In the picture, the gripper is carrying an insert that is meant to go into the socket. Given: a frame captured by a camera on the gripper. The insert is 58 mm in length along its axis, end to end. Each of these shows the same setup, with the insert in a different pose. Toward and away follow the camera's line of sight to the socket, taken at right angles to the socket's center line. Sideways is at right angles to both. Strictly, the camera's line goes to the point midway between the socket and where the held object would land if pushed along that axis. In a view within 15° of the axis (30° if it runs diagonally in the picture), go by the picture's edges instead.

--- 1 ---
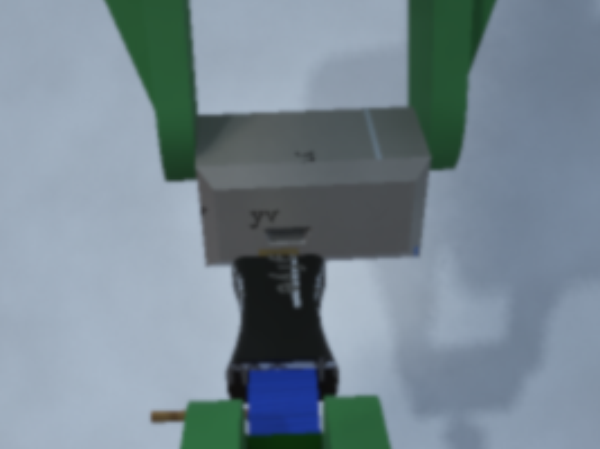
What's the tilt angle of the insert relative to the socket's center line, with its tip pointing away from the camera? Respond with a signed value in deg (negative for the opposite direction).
6.8

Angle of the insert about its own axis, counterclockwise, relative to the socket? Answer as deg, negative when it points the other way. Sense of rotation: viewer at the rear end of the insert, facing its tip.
0.2

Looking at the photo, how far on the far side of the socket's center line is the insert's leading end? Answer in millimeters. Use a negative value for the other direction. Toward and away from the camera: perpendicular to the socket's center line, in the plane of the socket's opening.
0.2

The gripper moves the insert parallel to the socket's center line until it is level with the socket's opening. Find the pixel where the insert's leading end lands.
[276, 238]

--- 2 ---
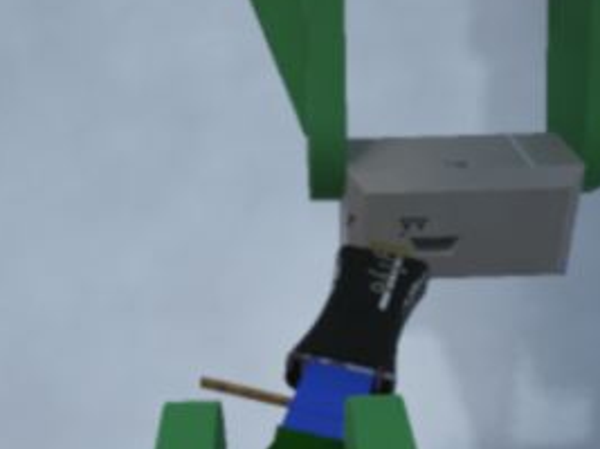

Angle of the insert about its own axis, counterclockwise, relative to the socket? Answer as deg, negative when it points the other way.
-7.0

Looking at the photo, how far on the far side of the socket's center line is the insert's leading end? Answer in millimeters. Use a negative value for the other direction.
-2.3

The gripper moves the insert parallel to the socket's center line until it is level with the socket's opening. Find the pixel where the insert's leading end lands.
[389, 245]

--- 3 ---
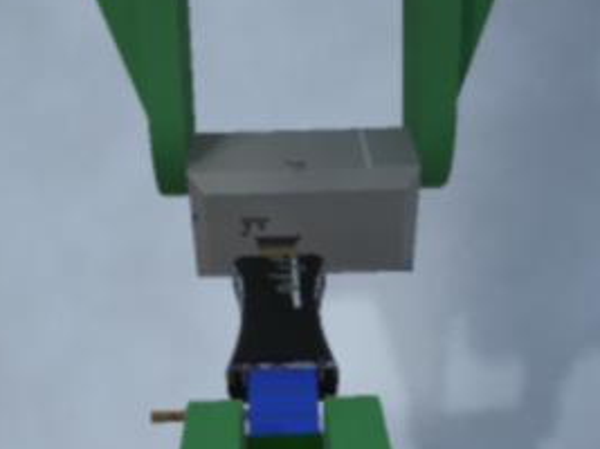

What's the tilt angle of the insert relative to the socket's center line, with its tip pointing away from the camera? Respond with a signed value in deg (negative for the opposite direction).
0.0

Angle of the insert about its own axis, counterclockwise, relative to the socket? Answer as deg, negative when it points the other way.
0.0

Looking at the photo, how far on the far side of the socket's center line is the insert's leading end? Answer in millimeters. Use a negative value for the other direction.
0.0

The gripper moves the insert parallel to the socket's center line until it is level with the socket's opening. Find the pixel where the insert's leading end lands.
[278, 244]

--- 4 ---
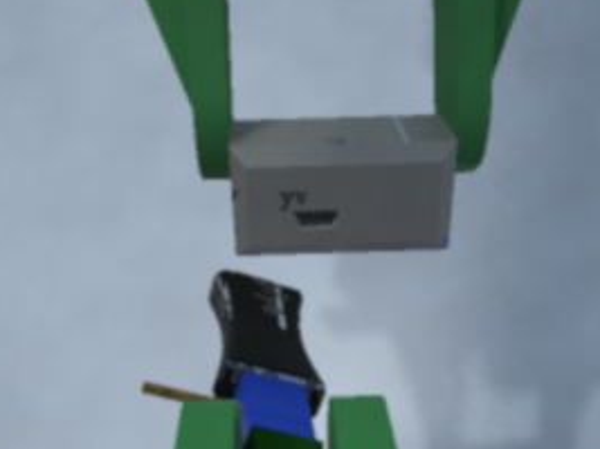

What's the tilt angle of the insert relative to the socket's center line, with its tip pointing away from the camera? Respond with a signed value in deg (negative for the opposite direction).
-0.3

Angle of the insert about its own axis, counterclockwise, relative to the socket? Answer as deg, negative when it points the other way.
-19.8

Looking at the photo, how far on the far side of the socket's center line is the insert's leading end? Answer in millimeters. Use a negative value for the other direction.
5.4

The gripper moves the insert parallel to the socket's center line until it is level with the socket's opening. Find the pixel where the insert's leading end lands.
[253, 262]

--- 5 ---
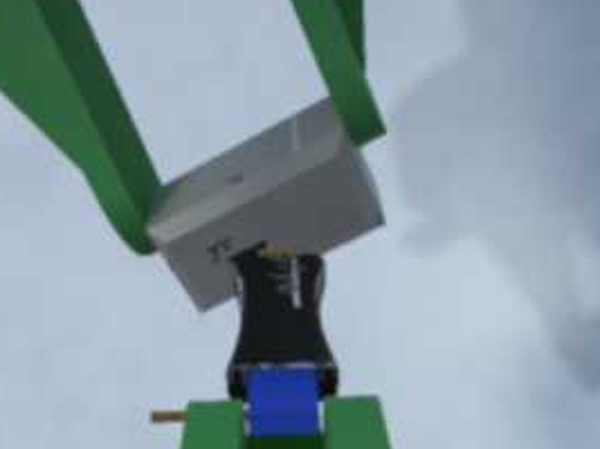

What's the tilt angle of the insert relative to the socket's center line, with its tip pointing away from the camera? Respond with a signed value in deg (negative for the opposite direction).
0.0

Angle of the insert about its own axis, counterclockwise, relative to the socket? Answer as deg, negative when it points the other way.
-25.8

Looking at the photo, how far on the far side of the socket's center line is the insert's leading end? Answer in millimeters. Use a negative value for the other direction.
-3.5

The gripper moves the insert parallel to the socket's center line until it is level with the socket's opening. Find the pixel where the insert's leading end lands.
[277, 231]

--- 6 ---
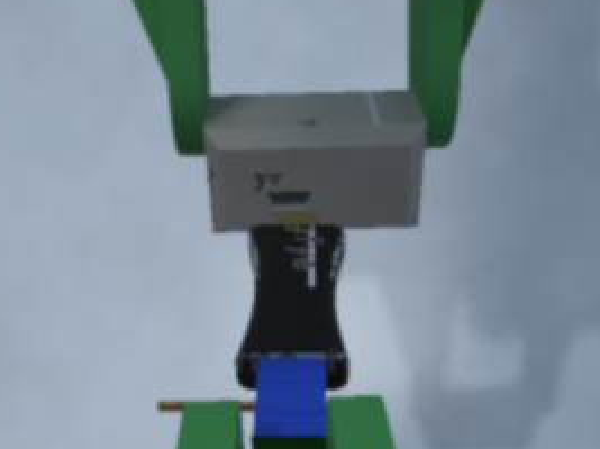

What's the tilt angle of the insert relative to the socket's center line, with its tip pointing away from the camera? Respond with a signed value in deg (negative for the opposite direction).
-6.5

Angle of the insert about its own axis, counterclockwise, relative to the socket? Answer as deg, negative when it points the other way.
0.0

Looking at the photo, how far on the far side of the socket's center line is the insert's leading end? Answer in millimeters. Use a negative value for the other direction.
-2.6

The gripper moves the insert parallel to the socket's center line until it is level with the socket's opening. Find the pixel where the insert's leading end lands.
[294, 180]

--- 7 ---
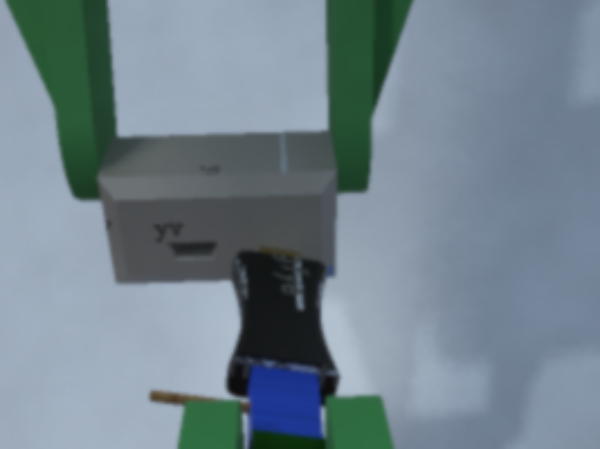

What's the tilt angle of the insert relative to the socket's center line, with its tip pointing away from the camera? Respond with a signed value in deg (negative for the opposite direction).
0.0

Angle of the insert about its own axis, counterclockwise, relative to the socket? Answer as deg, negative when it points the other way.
-11.3

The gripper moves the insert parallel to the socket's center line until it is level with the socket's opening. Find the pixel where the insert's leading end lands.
[278, 252]

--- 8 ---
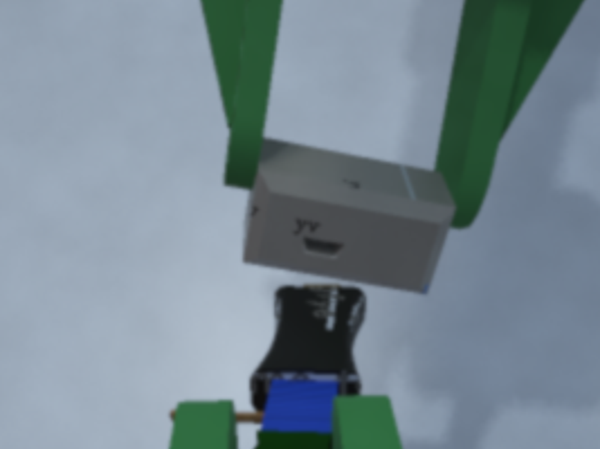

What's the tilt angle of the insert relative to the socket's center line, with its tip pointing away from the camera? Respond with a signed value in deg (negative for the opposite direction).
6.7

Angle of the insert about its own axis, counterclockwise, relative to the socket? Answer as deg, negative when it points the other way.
12.6

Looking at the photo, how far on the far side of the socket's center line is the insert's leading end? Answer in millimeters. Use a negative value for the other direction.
-2.4

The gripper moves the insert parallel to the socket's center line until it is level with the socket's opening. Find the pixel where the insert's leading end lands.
[315, 233]
